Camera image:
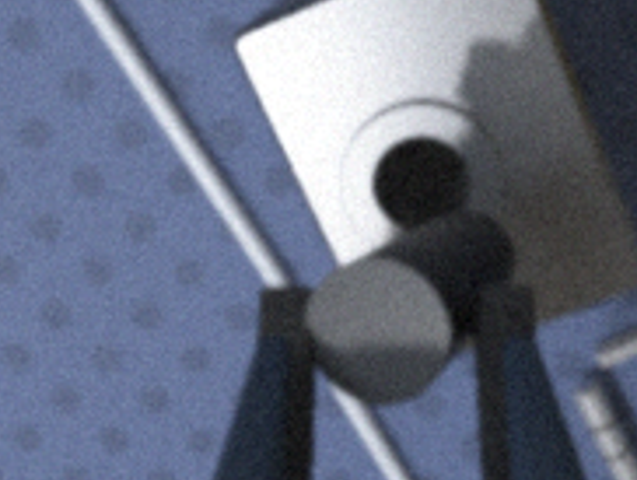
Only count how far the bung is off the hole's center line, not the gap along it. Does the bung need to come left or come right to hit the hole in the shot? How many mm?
Left, 7.7 mm
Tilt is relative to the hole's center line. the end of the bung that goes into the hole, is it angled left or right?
right
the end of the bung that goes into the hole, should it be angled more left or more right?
left
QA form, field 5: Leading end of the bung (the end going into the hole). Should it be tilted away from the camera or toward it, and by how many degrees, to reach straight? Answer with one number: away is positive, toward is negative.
-7°
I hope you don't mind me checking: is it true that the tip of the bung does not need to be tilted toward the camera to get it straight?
No
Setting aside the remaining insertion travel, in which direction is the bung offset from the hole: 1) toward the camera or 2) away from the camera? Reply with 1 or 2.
2
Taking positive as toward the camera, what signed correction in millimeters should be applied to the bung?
+3.7 mm
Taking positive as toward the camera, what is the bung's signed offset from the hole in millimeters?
-3.7 mm
